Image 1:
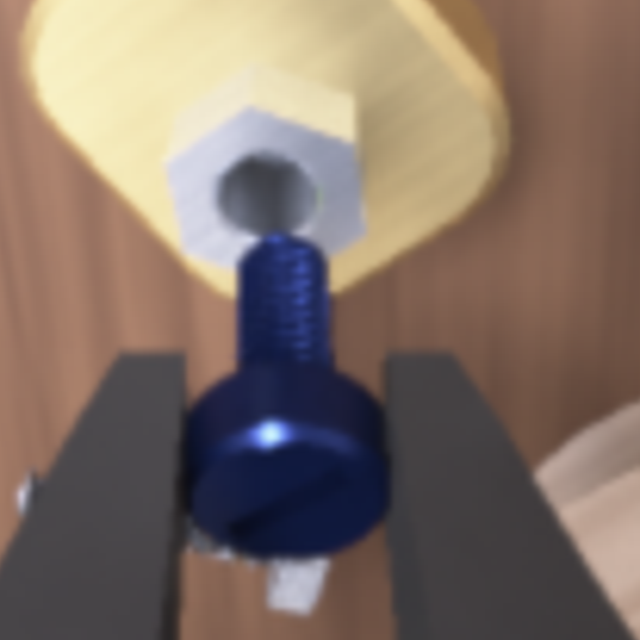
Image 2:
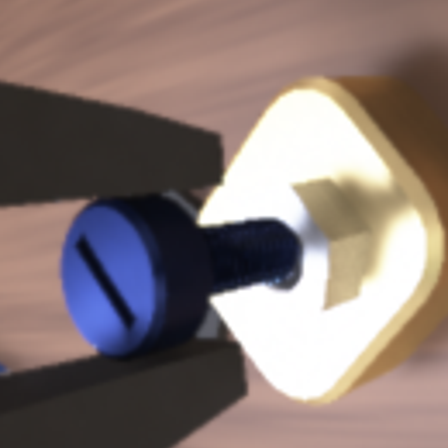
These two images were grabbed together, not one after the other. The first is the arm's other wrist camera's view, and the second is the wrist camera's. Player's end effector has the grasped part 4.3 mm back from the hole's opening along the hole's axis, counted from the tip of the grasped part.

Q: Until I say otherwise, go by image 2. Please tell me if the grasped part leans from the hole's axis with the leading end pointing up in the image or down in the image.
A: down
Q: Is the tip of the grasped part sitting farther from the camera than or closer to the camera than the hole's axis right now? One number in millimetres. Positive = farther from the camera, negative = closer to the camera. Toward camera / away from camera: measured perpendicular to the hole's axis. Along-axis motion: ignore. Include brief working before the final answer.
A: Image 2: leading end at (274, 248), hole at (276, 256)
Image 1: leading end at (283, 266), hole at (266, 199)
Let g be the gap along the axis, d the offset away from image 2's camera, and s the offset downward in image 2
s ≈ -1.0 mm
In image 2 it looks 0.0 mm out along the axis: 0.71 g + 0.71 d = 0.0
In image 1 it looks 5.5 mm out along the axis: 0.52 g - 0.82 d + 0.22 s = 5.5
Solving: g = 4.3 mm, d = -4.3 mm
So: -4.3
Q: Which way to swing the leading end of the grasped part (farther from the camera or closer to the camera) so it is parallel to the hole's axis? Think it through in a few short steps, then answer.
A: If it were straight, the grasped part would be seen about 45° from end-on
It's seen about 38° from end-on
Its tail end leans 45 - 38 = 7° closer to the camera, so its leading end points farther from the camera
So: closer
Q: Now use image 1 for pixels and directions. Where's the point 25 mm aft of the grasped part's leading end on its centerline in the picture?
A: (287, 484)
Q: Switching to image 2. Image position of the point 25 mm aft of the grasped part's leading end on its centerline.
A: (119, 278)
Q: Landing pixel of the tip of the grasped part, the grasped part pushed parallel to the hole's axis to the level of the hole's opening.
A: (297, 241)
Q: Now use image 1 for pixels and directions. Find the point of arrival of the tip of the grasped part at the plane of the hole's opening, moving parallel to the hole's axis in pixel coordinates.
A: (285, 239)
